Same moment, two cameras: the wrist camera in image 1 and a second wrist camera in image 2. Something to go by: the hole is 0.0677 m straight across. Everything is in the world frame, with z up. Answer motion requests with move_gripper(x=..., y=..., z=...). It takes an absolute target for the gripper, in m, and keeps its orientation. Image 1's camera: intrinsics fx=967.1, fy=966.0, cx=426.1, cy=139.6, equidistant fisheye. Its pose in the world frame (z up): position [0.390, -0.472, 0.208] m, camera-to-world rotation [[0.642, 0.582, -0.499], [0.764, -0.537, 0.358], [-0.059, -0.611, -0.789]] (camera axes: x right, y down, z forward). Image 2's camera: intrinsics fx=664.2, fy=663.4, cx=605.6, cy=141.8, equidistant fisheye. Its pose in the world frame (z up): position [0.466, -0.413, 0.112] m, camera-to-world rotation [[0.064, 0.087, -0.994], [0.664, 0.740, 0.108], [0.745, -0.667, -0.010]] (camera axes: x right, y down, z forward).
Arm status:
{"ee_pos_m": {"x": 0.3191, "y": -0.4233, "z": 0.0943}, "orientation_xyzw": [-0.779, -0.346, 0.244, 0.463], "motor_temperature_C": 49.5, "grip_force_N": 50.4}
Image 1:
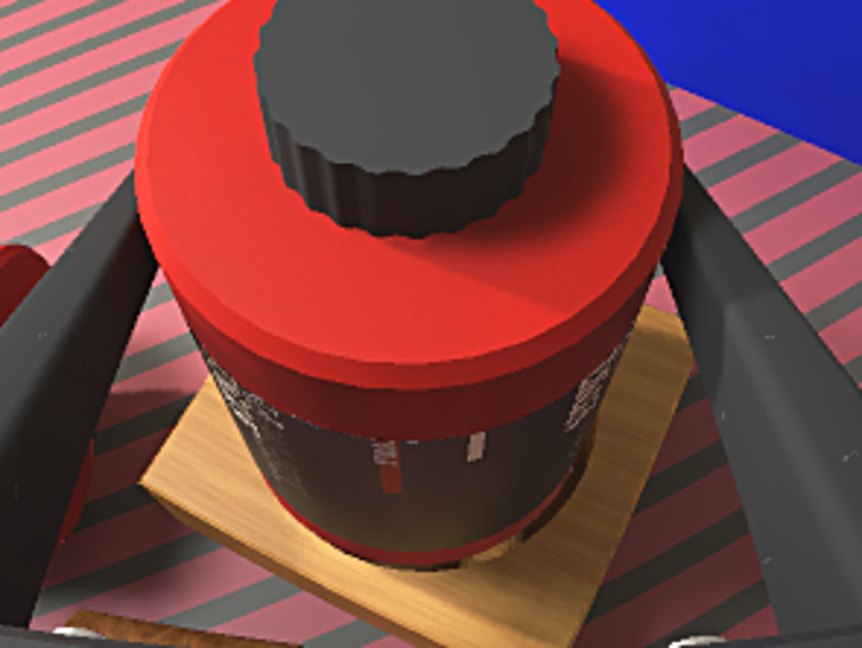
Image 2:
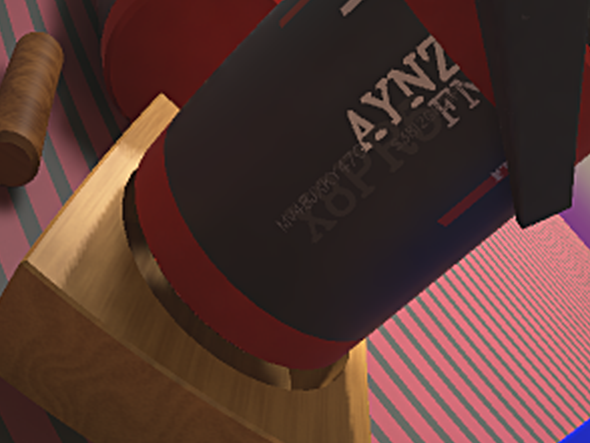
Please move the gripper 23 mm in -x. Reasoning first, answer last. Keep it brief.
Now at {"x": 0.3191, "y": -0.4233, "z": 0.0943}
Move by {"x": -0.0230, "y": 0.0000, "z": 0.0000}
x: 0.3191 - 0.0230 = 0.2961
y: -0.4233 + 0.0000 = -0.4233
z: 0.0943 + 0.0000 = 0.0943
=> move_gripper(x=0.2961, y=-0.4233, z=0.0943)
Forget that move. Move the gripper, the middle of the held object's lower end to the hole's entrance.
move_gripper(x=0.3197, y=-0.4214, z=0.0909)
